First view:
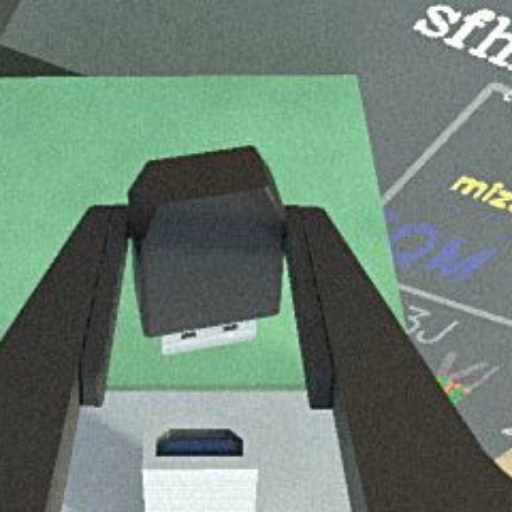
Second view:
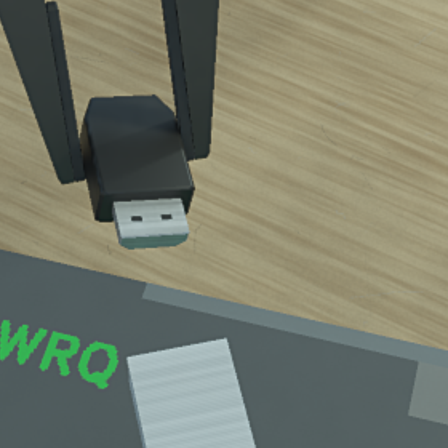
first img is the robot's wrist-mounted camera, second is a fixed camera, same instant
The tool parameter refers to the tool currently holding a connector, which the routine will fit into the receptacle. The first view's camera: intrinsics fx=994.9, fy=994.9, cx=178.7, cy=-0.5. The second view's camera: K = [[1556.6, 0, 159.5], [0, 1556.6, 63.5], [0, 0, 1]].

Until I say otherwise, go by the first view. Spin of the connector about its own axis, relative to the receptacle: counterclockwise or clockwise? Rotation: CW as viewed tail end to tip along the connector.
Counterclockwise

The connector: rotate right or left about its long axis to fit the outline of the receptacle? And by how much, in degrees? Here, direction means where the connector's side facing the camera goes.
Left, 11.3 degrees

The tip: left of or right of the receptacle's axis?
Right

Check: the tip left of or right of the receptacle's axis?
Right

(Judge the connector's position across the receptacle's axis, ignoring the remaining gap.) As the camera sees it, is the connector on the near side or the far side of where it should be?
the far side

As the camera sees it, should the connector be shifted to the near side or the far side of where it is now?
the near side
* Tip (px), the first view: (206, 335)
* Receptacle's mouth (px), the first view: (199, 442)
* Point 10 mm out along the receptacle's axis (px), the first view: (199, 410)
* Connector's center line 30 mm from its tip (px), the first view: (206, 202)
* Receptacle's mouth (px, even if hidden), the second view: (177, 360)
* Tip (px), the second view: (153, 241)
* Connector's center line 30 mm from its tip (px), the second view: (126, 127)
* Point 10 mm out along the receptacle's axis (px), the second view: (166, 315)
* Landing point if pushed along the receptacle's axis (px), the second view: (183, 364)
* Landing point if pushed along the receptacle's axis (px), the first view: (206, 432)

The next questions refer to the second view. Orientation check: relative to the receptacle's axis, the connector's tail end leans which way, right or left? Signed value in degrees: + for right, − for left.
0.0
